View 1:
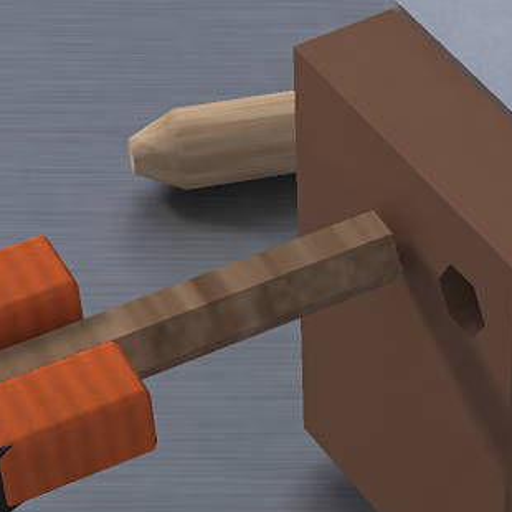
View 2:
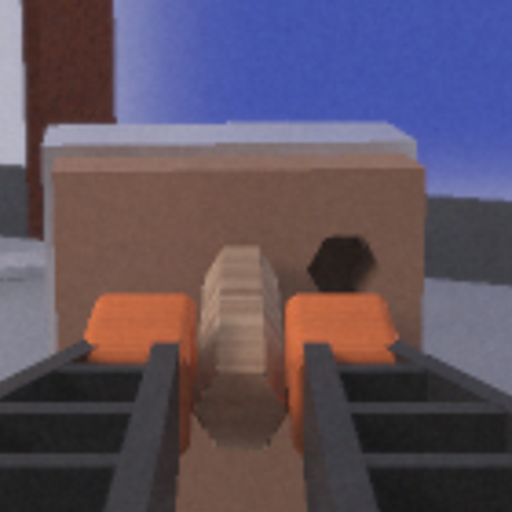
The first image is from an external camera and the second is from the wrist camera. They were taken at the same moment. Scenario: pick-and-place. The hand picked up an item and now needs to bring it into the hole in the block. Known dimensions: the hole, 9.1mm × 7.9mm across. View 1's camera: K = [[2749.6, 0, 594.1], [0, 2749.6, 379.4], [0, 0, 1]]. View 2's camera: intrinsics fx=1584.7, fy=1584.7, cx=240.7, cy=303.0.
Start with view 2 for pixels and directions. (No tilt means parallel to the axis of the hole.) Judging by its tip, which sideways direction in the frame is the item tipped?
Right
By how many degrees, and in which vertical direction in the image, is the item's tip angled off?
2.1° up
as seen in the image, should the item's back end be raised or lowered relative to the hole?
it should be raised.
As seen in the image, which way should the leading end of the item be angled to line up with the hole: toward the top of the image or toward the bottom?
bottom
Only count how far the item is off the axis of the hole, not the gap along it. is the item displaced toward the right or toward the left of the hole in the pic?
toward the left
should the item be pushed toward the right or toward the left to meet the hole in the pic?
toward the right
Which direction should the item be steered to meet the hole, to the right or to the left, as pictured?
It should be steered to the right.
